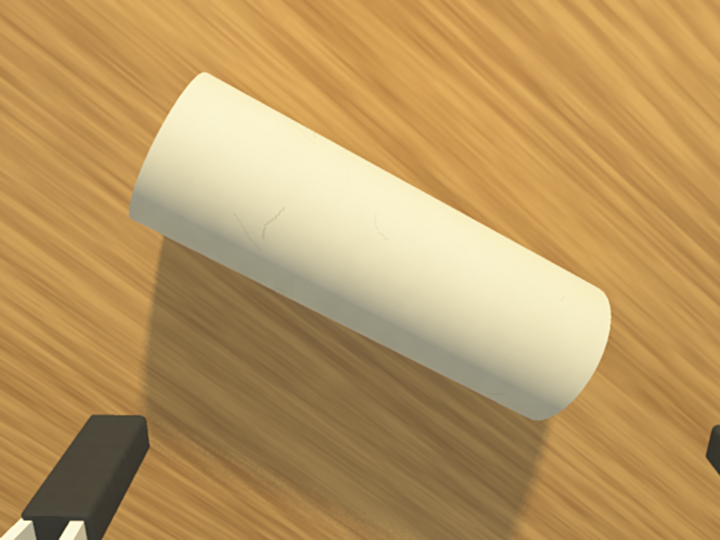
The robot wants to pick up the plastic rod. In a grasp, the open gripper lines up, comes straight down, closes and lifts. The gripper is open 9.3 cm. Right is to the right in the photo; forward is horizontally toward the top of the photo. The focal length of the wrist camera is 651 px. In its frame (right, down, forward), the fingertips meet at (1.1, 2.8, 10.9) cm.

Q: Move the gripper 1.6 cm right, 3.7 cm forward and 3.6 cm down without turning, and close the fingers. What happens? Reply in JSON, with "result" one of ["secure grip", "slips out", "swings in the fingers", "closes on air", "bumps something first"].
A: {"result": "bumps something first"}
